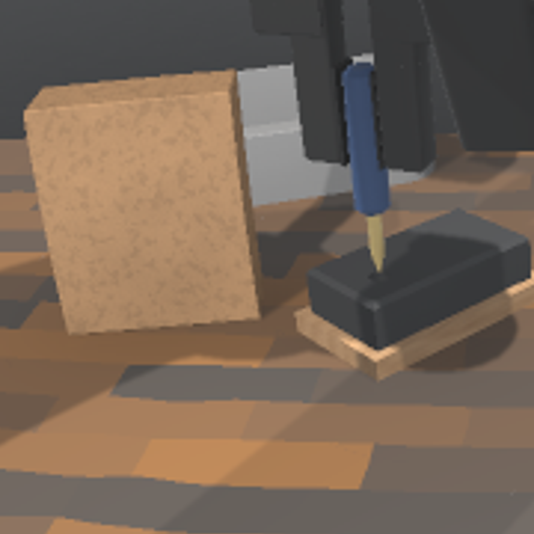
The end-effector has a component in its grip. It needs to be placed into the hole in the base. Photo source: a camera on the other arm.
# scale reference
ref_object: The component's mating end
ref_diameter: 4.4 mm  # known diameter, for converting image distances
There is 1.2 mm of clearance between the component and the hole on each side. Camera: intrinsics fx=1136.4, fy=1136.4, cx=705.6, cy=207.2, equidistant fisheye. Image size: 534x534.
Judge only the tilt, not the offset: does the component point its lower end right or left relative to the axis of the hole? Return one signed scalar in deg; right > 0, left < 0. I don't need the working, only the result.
1
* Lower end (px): (379, 271)
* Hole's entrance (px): (379, 275)
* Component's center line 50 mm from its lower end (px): (364, 115)
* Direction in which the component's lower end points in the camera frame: [-0.03, 0.91, 0.40]
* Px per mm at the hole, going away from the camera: 1.5
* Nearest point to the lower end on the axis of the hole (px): (379, 272)
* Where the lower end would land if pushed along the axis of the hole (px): (379, 274)
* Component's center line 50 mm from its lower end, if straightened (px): (366, 115)
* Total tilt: 1 degree
